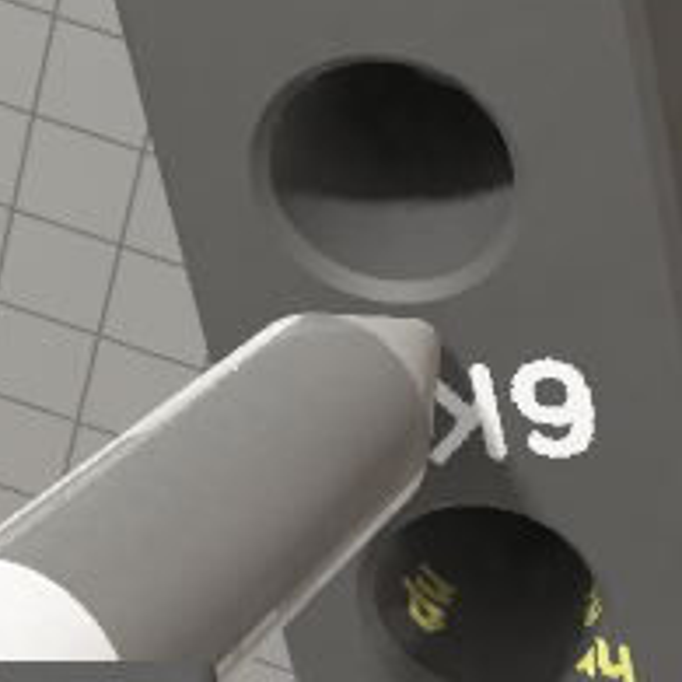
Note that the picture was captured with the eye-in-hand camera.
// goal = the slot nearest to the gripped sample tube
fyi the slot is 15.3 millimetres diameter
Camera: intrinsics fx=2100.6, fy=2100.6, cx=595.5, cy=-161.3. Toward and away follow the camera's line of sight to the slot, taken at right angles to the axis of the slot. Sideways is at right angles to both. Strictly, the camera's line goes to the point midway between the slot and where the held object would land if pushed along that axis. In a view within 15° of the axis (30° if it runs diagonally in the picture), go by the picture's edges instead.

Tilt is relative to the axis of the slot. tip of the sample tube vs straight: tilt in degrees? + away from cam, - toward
+5°
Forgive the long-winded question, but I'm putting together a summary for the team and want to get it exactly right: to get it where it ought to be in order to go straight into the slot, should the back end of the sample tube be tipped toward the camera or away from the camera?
Away
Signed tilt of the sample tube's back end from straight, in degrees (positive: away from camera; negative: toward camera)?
-5°
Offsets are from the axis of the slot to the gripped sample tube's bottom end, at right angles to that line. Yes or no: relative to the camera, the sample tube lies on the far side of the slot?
Yes
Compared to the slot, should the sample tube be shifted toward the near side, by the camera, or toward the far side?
Toward the near side, 8.5 mm.
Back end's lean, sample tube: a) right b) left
b
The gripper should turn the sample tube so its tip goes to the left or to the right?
So the tip goes to the left.
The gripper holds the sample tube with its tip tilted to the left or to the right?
The tip is tilted to the right.
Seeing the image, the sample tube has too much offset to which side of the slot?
The right
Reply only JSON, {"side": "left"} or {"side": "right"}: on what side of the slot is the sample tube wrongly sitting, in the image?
{"side": "right"}
